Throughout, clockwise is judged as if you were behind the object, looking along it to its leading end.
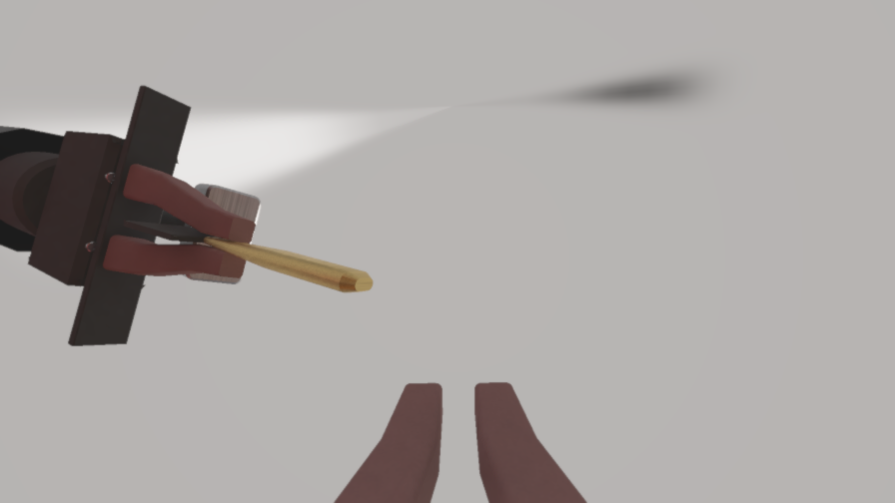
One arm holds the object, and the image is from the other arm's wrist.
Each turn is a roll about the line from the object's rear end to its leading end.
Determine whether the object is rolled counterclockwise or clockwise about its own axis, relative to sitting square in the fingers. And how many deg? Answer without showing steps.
Clockwise, 7°

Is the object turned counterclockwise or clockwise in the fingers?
Clockwise
